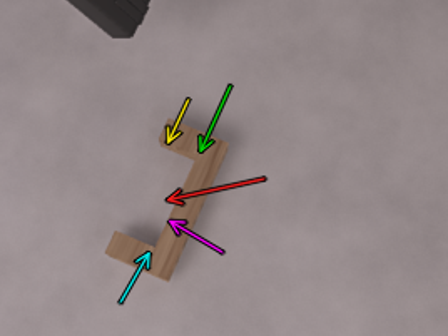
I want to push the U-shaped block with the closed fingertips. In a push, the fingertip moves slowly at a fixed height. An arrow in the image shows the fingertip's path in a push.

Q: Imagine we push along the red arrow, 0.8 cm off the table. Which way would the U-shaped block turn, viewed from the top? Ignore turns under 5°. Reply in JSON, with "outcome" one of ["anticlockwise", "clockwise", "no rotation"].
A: {"outcome": "anticlockwise"}
